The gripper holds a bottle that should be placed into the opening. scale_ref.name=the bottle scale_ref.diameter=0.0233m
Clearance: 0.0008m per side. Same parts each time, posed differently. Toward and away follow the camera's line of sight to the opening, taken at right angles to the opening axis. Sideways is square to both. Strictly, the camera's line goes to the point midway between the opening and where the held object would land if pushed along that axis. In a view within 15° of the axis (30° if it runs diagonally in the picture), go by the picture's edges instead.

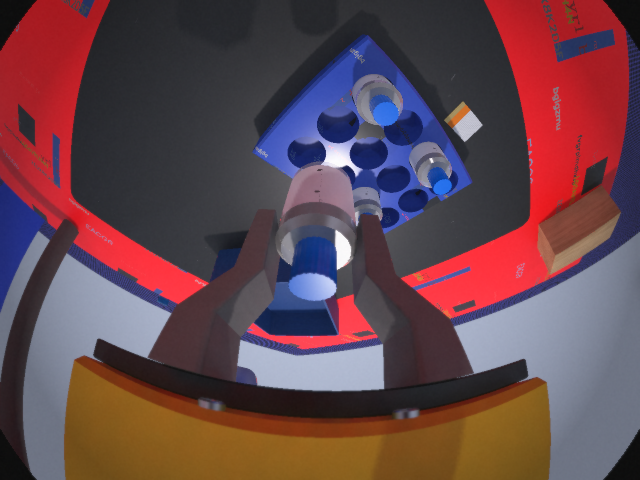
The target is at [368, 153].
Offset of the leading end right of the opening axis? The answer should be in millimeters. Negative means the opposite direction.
-25

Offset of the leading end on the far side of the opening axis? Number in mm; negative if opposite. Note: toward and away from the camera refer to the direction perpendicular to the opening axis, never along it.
-23

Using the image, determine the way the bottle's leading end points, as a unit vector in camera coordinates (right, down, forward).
[0.05, -0.69, 0.72]

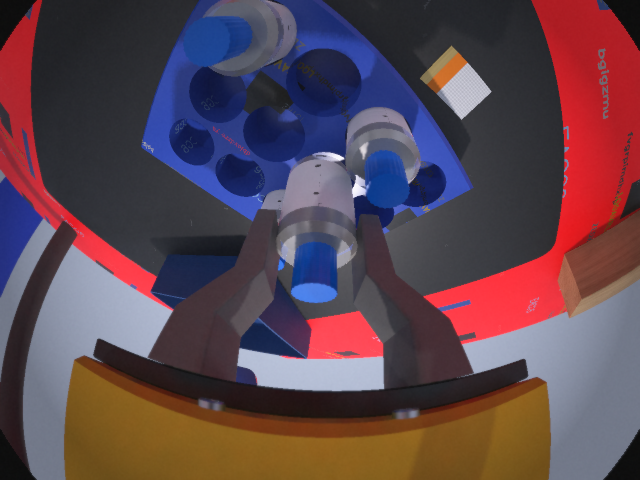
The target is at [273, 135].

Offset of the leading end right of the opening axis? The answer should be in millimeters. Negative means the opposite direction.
+23

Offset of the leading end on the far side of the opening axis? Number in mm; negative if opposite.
+6

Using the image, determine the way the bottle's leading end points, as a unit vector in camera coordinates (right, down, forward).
[0.03, -0.78, 0.62]

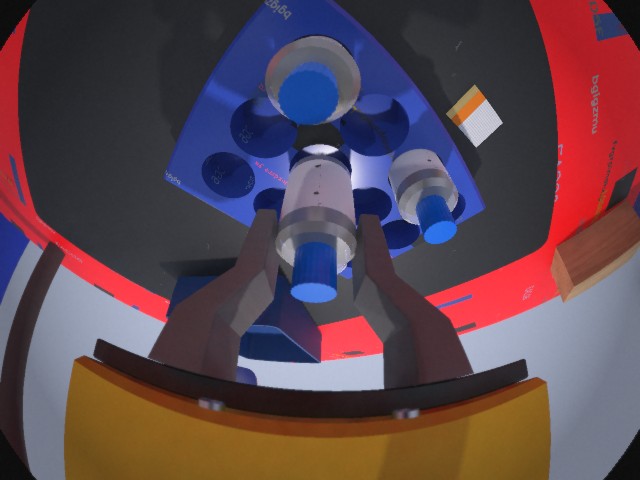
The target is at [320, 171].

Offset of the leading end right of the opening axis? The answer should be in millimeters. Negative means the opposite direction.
0

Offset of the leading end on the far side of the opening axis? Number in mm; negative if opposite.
0

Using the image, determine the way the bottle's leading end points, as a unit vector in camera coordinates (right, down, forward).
[0.03, -0.78, 0.62]

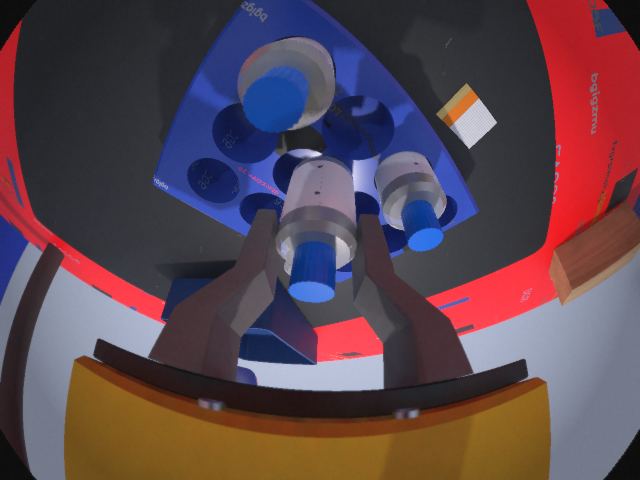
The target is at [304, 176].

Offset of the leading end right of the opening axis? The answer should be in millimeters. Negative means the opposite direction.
+7

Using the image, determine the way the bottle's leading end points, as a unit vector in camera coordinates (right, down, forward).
[0.07, -0.77, 0.64]

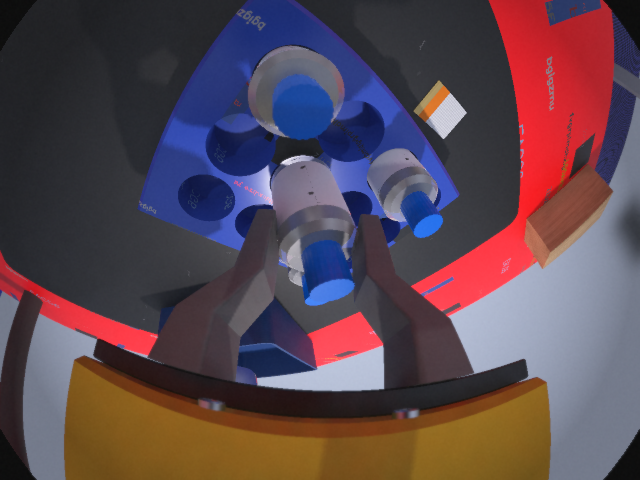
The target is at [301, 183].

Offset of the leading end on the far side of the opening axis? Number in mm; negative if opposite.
-2

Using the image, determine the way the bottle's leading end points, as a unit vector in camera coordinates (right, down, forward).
[-0.22, -0.75, 0.62]

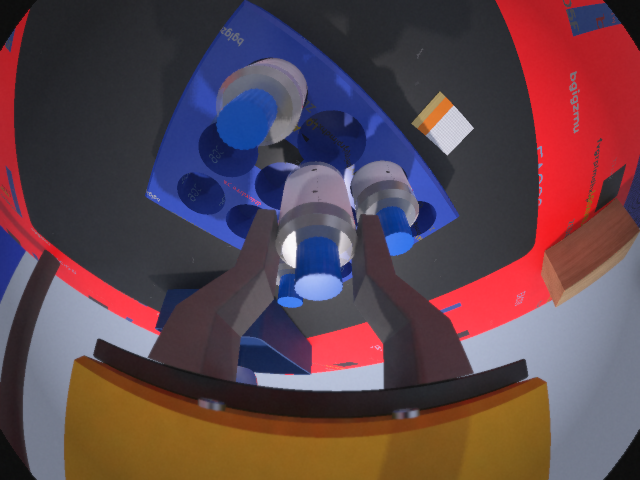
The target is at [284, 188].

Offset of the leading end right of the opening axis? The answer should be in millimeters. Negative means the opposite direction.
+12

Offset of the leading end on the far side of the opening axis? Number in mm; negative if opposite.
-5

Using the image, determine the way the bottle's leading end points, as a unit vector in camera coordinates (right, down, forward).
[-0.04, -0.69, 0.72]

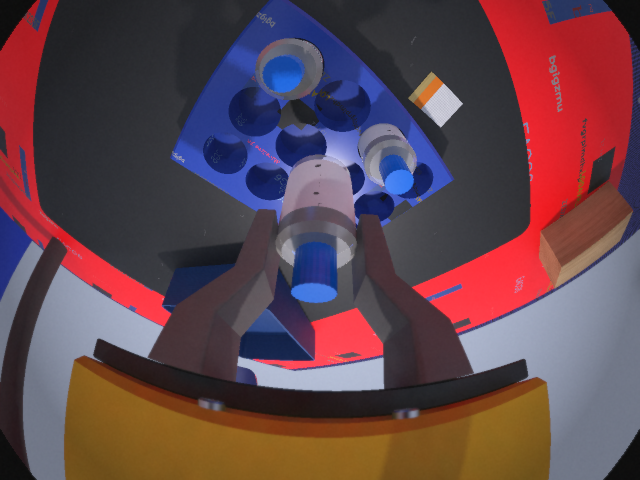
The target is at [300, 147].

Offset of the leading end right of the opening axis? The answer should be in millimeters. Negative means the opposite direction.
+9

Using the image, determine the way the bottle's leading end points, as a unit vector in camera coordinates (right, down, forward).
[0.03, -0.78, 0.62]

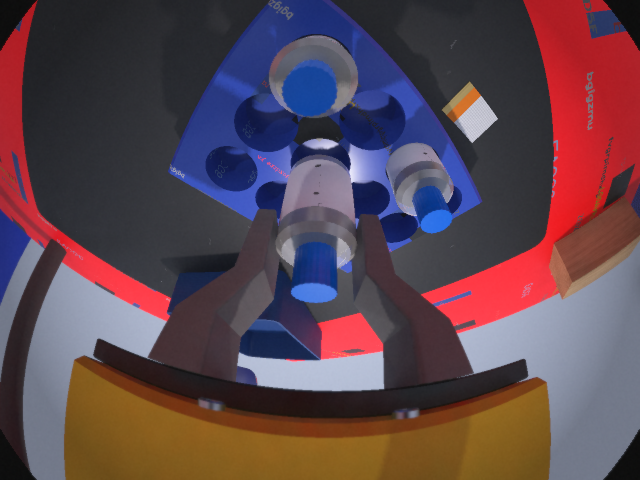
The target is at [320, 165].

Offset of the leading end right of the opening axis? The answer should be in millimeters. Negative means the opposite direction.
0

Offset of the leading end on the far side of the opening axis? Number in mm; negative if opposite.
0

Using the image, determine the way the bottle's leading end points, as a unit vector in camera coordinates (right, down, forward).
[0.03, -0.78, 0.62]
